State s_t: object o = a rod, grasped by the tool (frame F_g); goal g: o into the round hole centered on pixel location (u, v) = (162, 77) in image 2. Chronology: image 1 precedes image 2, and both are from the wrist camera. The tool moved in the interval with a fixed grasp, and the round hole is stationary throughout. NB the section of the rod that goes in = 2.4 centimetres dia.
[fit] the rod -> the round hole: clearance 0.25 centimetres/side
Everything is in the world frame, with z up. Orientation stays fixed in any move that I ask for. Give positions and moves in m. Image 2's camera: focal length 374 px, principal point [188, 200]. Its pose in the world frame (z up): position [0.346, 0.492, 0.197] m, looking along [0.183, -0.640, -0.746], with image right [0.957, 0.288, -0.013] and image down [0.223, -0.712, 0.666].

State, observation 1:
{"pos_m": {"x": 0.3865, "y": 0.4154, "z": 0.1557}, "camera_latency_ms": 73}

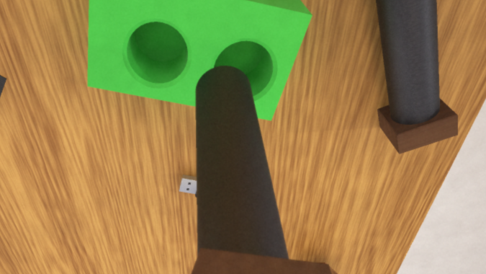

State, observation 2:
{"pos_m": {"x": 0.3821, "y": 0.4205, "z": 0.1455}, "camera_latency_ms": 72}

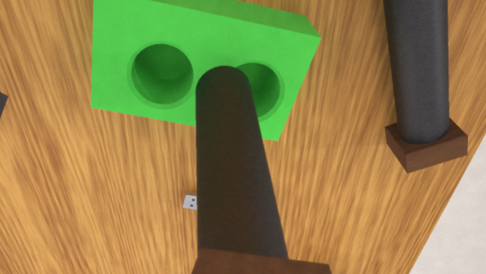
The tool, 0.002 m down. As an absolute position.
{"x": 0.3821, "y": 0.4205, "z": 0.1435}

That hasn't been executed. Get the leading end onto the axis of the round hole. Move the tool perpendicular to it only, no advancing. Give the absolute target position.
{"x": 0.3560, "y": 0.4130, "z": 0.1455}
